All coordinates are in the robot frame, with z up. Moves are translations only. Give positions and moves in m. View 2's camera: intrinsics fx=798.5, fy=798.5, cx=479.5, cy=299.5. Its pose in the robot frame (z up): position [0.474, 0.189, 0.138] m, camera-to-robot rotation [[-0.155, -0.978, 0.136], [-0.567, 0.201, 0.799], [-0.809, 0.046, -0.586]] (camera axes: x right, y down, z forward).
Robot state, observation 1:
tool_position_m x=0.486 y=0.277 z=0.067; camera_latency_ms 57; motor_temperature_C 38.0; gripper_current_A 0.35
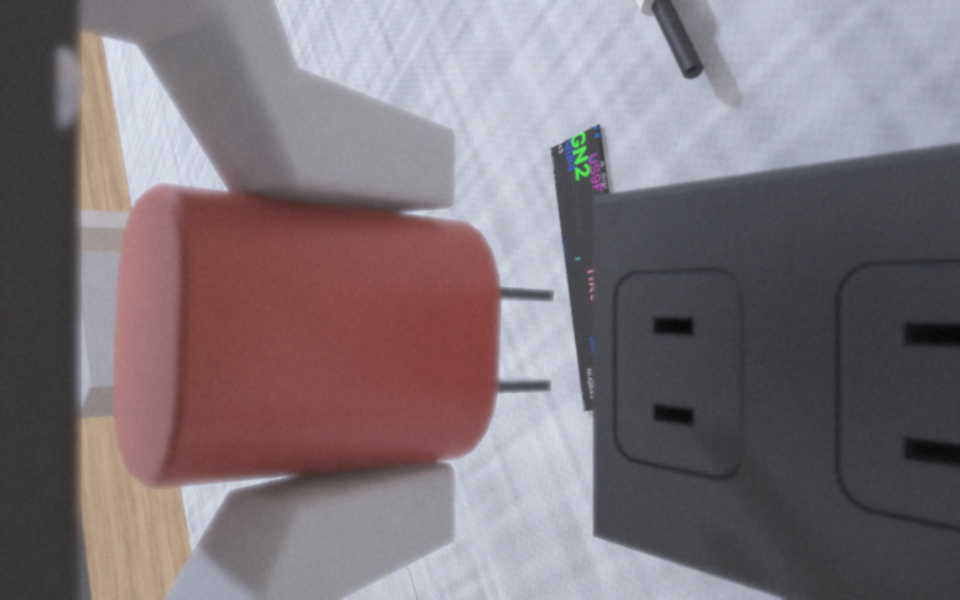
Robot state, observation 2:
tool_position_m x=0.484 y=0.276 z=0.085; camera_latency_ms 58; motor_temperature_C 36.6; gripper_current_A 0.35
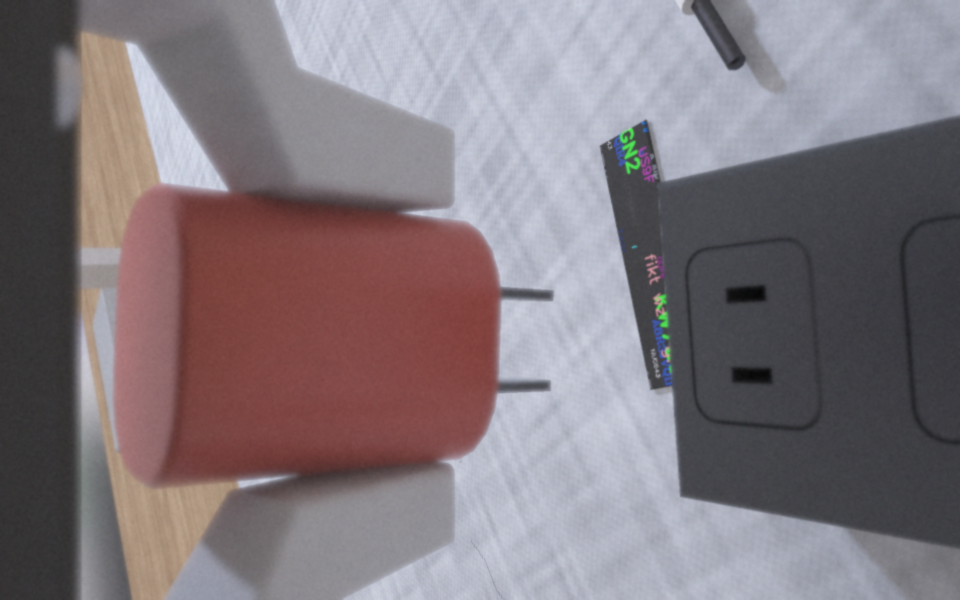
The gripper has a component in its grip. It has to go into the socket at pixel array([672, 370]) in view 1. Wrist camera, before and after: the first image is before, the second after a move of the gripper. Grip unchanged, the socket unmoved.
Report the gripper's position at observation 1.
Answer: x=0.486 y=0.277 z=0.067
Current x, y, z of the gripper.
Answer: x=0.484 y=0.276 z=0.085
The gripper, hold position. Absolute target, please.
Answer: x=0.484 y=0.276 z=0.085
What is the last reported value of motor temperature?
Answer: 36.6 C
